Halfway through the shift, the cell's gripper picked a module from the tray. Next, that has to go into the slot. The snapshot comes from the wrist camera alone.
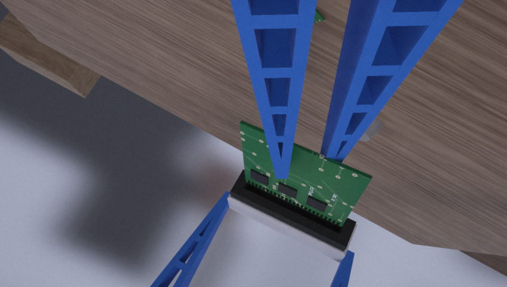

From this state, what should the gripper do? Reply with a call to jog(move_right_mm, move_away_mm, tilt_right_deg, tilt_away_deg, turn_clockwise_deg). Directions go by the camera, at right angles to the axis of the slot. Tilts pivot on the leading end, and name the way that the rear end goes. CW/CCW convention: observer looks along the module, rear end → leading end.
jog(-0.1, 0.7, 0, 0, 0)
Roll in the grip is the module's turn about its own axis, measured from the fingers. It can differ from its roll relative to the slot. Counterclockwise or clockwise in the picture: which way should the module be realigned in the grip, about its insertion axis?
counterclockwise
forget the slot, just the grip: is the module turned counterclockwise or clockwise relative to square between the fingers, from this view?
clockwise
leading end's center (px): (292, 202)
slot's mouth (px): (291, 206)
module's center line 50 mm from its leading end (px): (301, 153)
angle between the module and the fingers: 6 deg
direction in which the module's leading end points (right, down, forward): [0.03, 0.49, 0.87]
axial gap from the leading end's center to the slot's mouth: 7.4 mm
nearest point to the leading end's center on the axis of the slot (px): (292, 200)
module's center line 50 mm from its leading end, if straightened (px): (301, 153)
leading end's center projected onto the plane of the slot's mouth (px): (291, 207)
